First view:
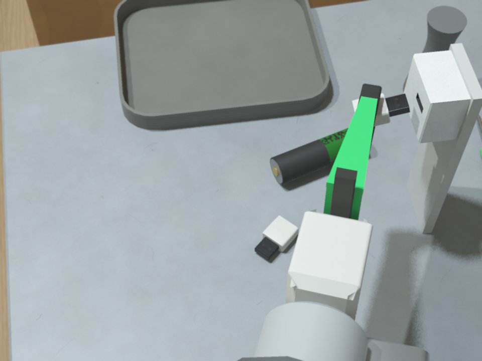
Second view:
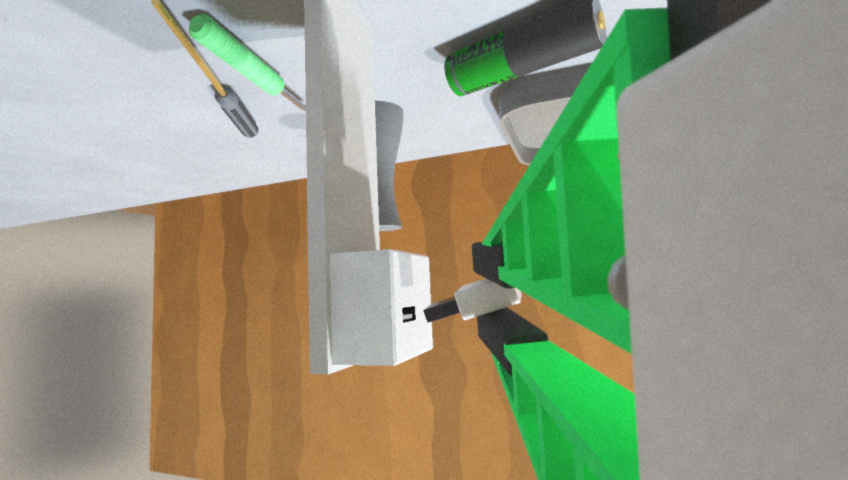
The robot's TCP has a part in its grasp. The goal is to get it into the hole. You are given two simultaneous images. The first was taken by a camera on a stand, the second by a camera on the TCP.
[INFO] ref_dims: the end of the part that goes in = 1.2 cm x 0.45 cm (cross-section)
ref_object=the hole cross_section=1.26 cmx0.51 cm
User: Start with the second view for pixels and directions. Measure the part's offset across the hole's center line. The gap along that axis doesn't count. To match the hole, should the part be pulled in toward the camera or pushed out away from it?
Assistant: Pulled in

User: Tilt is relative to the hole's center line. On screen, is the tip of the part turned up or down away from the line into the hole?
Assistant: down

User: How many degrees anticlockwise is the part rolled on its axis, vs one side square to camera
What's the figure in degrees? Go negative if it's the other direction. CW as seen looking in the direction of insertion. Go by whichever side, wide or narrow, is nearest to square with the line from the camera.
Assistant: 7

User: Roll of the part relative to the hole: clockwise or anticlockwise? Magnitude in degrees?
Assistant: 8 deg anticlockwise
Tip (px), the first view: [407, 102]
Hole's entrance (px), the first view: [419, 103]
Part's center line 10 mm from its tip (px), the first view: [390, 106]
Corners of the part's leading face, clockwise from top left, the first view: [405, 93], [409, 106], [410, 112], [406, 98]
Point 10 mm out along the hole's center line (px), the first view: [402, 104]
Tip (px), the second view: [429, 313]
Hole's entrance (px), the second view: [409, 314]
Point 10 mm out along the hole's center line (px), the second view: [437, 313]
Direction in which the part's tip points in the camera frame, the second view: [-0.91, 0.33, 0.24]
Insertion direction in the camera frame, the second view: [-0.94, 0.08, 0.32]
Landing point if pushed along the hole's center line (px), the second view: [410, 313]
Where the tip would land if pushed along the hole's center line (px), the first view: [419, 101]

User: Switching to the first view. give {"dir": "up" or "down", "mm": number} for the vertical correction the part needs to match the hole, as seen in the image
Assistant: {"dir": "down", "mm": 0.9}

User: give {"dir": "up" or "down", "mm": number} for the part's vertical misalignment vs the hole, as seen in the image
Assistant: {"dir": "up", "mm": 0.9}

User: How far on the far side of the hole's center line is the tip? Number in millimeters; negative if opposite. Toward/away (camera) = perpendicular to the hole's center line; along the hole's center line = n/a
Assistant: 0.8

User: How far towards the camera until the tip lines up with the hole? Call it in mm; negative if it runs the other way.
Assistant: 0.8

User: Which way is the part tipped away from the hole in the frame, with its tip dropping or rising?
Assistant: rising
